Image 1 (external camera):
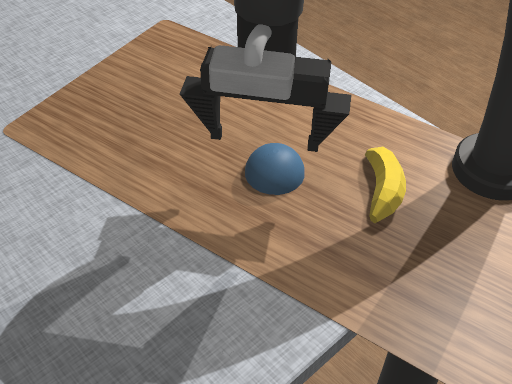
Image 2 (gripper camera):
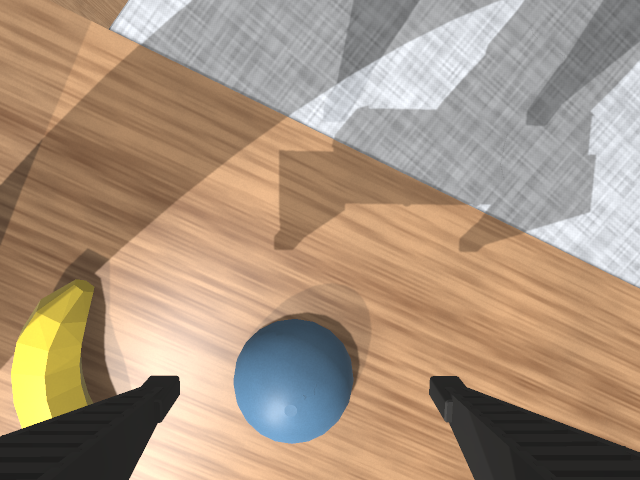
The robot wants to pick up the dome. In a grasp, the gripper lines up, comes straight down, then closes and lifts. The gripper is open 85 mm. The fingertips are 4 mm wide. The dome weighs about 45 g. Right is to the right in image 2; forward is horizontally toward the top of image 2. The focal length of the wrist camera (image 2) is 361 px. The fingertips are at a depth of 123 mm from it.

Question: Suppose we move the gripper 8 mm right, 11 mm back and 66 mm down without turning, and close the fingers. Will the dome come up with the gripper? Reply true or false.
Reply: false
